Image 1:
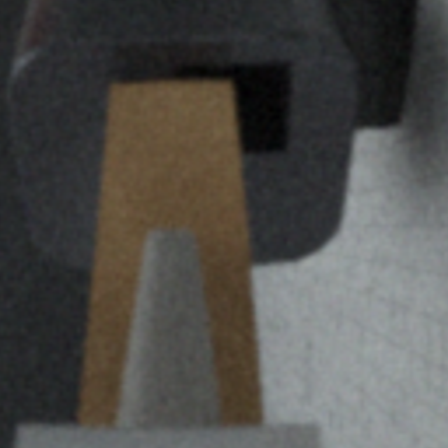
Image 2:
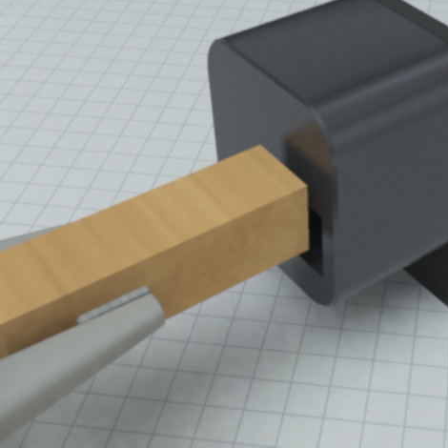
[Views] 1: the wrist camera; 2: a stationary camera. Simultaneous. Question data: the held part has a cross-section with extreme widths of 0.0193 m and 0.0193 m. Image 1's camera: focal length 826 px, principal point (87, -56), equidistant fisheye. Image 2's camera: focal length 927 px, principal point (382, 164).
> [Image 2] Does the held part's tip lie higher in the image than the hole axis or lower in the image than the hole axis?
Higher

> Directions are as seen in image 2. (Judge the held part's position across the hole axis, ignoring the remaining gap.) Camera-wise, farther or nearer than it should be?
Nearer

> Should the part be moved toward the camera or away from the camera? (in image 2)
away from the camera

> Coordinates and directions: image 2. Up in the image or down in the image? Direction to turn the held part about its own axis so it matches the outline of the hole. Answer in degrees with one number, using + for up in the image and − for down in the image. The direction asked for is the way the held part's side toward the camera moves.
1

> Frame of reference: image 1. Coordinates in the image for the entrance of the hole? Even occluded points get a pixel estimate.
(233, 111)

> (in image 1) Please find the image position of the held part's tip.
(171, 129)

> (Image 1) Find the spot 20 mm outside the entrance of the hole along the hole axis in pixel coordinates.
(242, 190)

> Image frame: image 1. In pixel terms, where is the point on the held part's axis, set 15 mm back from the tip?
(172, 189)

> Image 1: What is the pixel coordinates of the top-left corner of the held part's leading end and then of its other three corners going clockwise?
(111, 83), (231, 81), (227, 171), (116, 172)

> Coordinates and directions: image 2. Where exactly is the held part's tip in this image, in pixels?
(284, 197)

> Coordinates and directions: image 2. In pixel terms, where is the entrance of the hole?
(299, 227)

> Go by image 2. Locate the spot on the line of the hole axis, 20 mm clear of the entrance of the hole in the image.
(228, 261)

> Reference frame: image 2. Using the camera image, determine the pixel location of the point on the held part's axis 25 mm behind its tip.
(191, 239)

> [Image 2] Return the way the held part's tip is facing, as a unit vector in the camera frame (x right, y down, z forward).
[0.78, -0.36, 0.51]

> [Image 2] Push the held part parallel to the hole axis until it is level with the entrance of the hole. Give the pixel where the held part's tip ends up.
(295, 192)

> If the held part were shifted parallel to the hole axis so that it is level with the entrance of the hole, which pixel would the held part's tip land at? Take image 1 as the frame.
(171, 117)

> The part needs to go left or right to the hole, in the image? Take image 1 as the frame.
Right

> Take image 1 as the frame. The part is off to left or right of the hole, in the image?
Left

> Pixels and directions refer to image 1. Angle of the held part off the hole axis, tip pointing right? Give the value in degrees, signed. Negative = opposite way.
0
